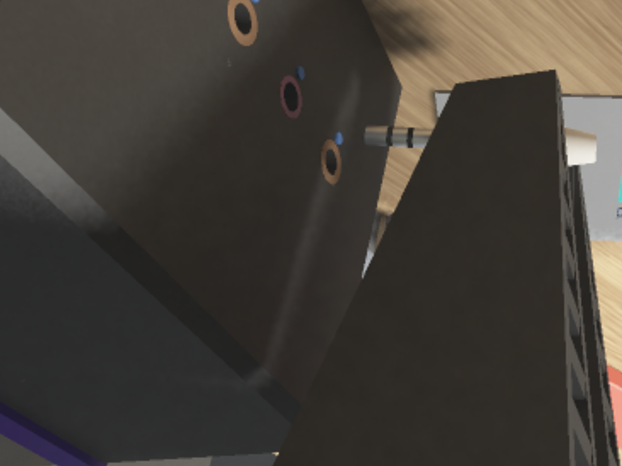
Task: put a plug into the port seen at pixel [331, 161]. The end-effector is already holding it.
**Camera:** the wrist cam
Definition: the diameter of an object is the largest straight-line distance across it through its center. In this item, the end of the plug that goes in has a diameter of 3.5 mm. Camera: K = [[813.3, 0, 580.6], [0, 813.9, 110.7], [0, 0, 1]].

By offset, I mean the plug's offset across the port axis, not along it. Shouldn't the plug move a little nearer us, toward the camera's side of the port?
Yes
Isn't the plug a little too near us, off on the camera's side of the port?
No
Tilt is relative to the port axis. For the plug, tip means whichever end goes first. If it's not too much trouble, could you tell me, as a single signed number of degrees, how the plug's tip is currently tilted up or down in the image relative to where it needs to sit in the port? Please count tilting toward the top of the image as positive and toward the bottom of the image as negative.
+10°
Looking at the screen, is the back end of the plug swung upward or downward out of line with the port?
downward
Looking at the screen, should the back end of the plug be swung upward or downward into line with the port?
upward
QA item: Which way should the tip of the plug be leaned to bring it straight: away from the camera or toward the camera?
The tip should be leaned 8° away from the camera.
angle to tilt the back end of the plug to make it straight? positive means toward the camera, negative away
+8°
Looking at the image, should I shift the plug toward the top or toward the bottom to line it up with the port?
Shift it toward the bottom of the image.
